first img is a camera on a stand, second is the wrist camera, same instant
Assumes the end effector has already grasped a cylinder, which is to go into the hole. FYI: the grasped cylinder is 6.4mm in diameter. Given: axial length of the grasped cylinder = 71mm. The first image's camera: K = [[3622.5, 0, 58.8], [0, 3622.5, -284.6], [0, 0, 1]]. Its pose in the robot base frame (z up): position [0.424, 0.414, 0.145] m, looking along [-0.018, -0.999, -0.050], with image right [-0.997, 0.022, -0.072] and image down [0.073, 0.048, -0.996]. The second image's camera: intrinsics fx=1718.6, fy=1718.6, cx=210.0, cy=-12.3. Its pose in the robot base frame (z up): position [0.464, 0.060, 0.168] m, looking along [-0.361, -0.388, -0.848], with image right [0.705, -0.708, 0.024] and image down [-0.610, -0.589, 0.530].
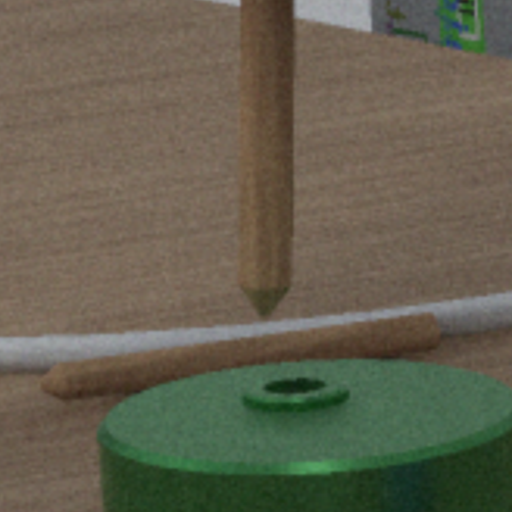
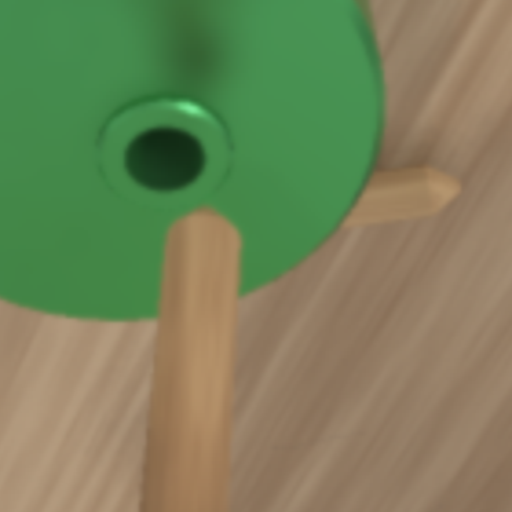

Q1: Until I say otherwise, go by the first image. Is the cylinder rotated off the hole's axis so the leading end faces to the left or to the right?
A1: left
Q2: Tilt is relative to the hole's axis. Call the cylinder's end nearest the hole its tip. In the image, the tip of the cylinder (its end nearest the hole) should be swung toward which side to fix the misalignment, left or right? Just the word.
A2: right
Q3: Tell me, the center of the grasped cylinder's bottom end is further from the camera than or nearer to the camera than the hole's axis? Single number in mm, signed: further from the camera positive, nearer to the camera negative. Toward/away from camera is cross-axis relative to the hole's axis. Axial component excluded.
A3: 2.0
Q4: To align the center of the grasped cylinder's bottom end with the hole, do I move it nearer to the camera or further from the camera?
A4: nearer
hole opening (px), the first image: [294, 386]
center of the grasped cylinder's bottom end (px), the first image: [264, 315]
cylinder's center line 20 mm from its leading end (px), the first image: [266, 147]
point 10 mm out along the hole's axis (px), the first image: [288, 302]
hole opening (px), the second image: [165, 159]
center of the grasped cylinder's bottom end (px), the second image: [205, 212]
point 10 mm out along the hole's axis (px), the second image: [165, 230]
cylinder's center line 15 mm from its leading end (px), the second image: [196, 336]
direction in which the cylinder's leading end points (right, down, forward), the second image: [0.05, -0.56, 0.83]
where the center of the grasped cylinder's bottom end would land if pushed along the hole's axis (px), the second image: [203, 155]
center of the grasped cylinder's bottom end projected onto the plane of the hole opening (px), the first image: [269, 383]
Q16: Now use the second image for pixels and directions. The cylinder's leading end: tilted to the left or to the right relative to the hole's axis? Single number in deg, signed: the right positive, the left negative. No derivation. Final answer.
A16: 4
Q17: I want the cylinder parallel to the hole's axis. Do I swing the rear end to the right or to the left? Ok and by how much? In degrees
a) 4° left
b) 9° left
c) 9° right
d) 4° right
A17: d
